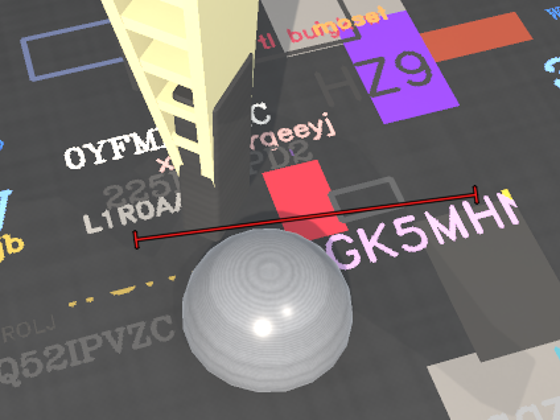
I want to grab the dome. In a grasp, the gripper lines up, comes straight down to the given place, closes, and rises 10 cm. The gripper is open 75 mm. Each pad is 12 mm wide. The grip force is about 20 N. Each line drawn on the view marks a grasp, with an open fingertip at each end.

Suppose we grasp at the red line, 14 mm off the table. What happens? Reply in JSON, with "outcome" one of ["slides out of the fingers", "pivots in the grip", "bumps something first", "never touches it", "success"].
{"outcome": "slides out of the fingers"}
